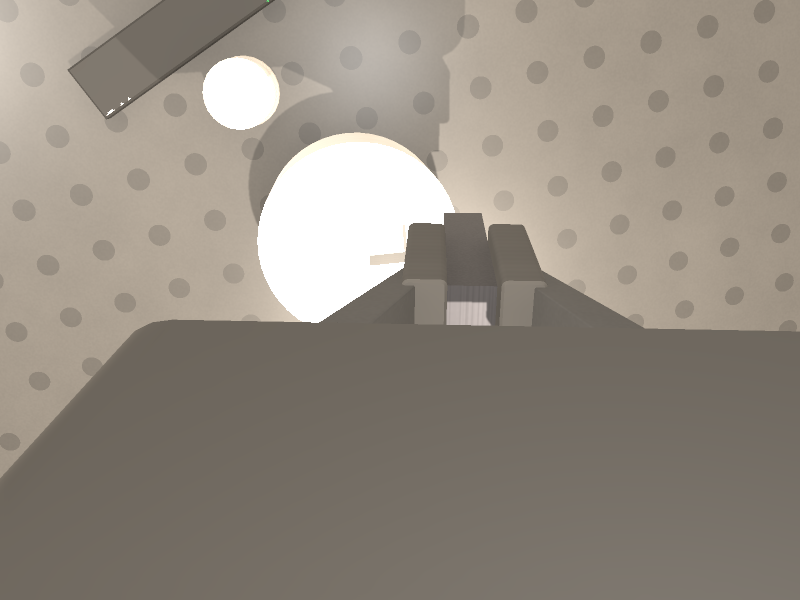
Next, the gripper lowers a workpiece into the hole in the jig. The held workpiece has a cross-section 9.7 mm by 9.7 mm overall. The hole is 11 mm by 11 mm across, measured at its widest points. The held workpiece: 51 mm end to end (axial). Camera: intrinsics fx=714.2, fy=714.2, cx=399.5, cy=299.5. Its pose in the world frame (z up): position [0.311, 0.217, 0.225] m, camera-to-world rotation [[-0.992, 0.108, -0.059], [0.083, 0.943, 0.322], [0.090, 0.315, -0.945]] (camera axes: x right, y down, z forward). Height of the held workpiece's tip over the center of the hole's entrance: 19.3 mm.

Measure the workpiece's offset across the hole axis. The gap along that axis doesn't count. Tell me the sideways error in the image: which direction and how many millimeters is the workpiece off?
Right, 17.9 mm

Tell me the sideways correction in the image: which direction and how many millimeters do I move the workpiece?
Left, 17.9 mm

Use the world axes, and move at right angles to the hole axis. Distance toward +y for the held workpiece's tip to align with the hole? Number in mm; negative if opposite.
6.7

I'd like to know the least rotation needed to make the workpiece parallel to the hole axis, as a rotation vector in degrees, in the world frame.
[4, -8, 0]

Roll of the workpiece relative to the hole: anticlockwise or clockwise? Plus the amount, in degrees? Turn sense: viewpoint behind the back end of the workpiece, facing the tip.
5° clockwise

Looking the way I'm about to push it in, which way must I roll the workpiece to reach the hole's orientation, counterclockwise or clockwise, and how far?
Counterclockwise, 5°.

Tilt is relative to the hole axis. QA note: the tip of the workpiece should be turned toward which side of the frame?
Left

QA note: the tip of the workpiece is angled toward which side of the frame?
Right

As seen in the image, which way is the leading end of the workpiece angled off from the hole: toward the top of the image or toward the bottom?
top

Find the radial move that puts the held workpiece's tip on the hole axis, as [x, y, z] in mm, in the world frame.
[18.5, 6.7, 0.0]

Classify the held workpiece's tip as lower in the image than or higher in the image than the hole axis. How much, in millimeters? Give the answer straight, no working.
8.2 mm higher

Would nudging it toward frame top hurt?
Yes

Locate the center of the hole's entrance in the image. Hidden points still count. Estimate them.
[387, 245]

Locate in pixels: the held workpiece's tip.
[462, 231]

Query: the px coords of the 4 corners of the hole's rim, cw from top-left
[366, 228], [405, 224], [408, 261], [370, 265]

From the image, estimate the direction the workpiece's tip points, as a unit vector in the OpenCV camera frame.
[0.05, -0.39, 0.92]

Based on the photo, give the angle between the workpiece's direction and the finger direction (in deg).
0

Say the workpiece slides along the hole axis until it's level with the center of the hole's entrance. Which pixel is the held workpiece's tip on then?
[450, 215]

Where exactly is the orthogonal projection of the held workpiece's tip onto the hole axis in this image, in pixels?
[393, 263]
